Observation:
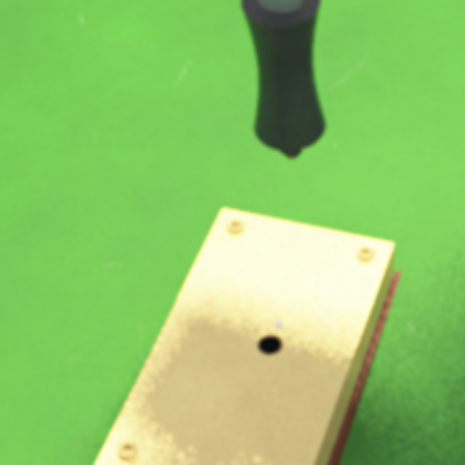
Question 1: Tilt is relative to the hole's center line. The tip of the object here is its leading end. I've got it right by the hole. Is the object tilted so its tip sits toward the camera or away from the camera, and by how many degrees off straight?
Tip away from the camera, 3°

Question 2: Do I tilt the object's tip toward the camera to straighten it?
Yes.

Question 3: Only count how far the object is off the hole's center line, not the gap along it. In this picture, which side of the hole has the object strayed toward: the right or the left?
It has strayed toward the right.

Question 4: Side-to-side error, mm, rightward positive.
9 mm

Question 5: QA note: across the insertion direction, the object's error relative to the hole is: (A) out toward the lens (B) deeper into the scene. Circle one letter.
A

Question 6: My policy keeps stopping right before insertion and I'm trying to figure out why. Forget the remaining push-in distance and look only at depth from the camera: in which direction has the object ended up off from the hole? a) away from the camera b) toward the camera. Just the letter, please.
b

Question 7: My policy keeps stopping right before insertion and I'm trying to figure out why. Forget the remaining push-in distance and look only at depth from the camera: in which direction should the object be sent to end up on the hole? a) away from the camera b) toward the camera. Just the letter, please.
a
